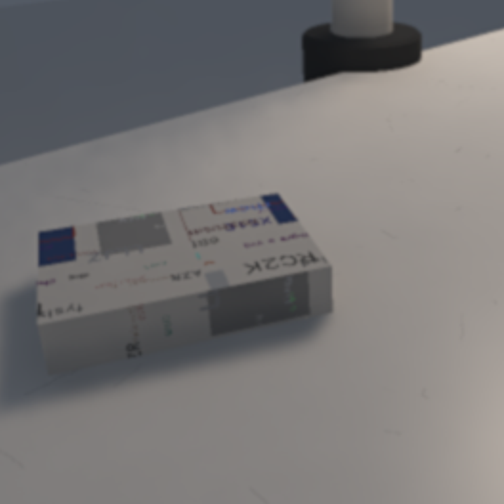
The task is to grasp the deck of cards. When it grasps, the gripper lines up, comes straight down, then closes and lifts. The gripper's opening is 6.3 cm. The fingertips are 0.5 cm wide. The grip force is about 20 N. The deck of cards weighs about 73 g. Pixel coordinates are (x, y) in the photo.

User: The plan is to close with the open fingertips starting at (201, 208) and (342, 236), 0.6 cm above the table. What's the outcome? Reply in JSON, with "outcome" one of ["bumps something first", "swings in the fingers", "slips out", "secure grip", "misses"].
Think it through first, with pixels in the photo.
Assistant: Way in: clear.
The fingers overlap it by 1.1 cm from their tips.
They meet a corner or a slope.
That's too steep for friction to hold.
Answer: {"outcome": "slips out"}
